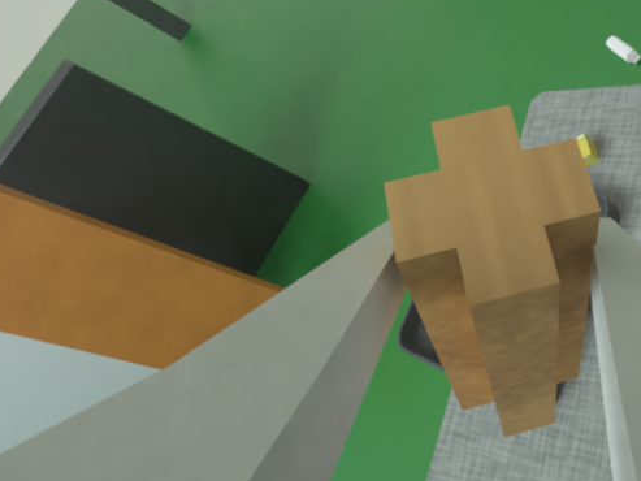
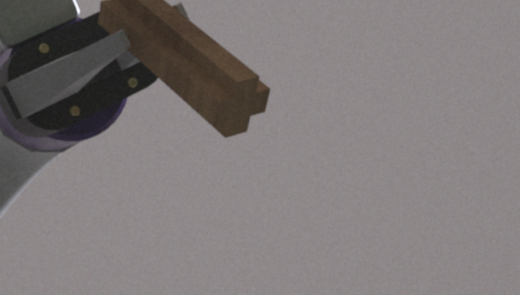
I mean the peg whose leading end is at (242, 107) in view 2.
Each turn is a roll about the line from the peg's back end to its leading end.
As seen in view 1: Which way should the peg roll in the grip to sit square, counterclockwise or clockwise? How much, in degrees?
15° clockwise
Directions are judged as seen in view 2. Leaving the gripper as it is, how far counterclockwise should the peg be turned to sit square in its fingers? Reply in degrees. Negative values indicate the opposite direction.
15
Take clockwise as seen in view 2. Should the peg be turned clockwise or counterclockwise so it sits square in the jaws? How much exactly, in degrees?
15° counterclockwise
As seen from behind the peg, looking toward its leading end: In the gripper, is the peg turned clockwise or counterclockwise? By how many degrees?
15° counterclockwise
